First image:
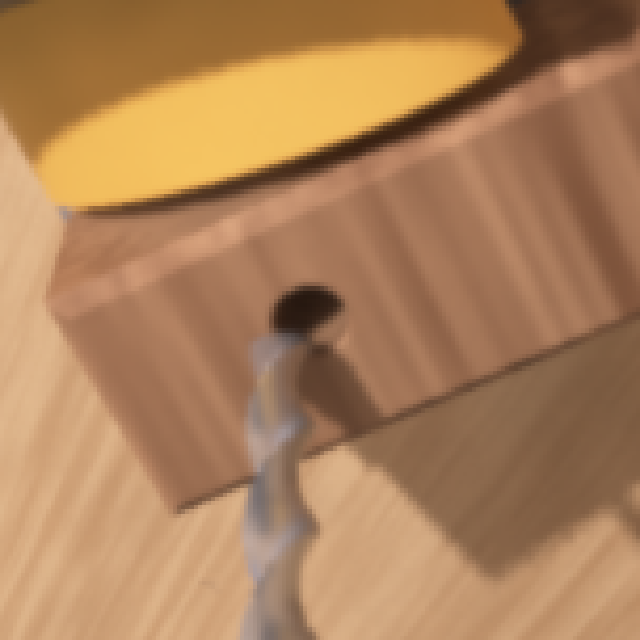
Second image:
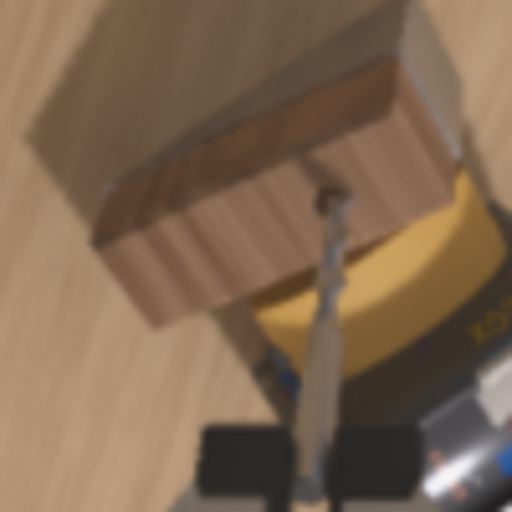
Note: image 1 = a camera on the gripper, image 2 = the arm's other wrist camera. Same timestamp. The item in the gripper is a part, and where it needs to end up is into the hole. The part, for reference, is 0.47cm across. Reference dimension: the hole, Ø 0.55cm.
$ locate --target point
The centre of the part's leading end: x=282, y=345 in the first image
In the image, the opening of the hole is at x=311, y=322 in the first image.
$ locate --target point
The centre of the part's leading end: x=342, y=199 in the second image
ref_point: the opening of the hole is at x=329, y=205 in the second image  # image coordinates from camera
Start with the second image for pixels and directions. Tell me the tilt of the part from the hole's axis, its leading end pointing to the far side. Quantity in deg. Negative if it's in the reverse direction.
0.0
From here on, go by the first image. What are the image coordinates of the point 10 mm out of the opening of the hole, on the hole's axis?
x=313, y=389
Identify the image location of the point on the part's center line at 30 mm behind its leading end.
x=282, y=597
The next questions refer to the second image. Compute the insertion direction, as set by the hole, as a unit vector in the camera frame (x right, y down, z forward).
[0.02, -0.60, 0.80]
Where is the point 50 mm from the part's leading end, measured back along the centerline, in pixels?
x=318, y=404
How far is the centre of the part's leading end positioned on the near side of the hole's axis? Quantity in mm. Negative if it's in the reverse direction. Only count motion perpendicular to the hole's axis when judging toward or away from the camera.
1.8
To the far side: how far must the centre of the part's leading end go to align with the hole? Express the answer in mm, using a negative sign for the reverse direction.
1.8
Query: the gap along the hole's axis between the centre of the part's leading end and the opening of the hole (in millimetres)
0.8 mm
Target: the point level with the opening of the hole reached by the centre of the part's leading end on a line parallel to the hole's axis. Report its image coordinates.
x=342, y=196
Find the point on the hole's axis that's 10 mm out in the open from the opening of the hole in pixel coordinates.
x=324, y=239
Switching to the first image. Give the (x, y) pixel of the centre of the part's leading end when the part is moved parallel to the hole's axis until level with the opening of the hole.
x=282, y=341
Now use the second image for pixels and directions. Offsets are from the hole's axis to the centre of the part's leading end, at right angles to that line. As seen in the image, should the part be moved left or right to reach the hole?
Left
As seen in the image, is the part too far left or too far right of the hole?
Too far right
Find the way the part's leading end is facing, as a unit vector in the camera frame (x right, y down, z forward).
[0.02, -0.60, 0.80]
